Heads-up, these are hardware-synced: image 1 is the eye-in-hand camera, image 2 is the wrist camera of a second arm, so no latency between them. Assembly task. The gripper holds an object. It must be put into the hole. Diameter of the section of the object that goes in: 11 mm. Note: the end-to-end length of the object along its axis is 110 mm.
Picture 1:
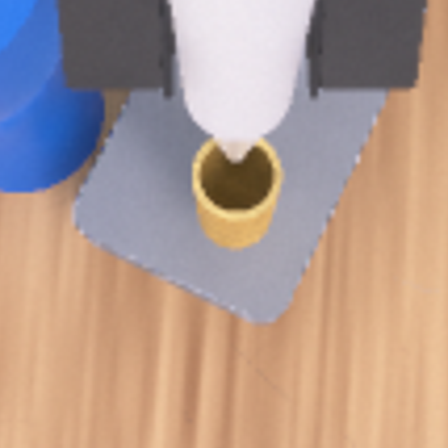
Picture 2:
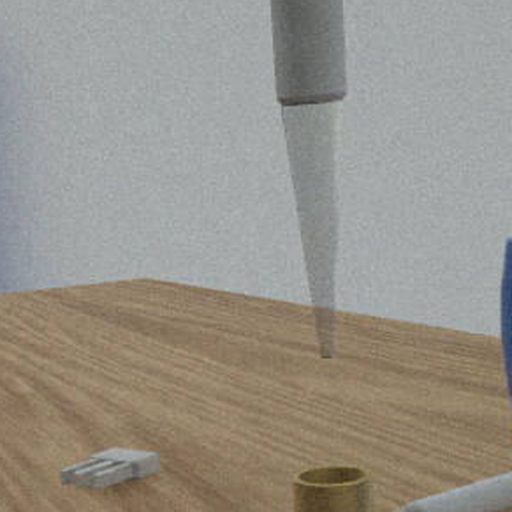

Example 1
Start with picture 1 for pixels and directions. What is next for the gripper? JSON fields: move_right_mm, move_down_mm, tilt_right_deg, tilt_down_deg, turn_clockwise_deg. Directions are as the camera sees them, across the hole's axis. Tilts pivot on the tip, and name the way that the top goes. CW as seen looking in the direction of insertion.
{"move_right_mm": 0.4, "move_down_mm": -0.2, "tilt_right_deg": 0, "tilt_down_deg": 0, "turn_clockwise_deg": 0}
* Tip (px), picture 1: x=235, y=154
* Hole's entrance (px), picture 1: x=236, y=175
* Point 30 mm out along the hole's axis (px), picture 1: x=238, y=143
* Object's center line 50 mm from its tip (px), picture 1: x=238, y=78
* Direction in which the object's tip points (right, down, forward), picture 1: [0.00, 0.24, 0.97]
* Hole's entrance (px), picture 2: x=332, y=475
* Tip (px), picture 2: x=326, y=357
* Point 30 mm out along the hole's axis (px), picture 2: x=322, y=312
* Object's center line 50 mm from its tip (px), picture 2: x=310, y=69
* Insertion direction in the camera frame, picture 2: [0.08, 0.98, 0.19]
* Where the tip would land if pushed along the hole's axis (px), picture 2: x=333, y=474
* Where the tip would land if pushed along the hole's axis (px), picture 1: x=234, y=176

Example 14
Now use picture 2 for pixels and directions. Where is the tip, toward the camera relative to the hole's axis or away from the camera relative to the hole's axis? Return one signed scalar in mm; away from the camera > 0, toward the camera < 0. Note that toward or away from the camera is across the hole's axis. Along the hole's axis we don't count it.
+0.4
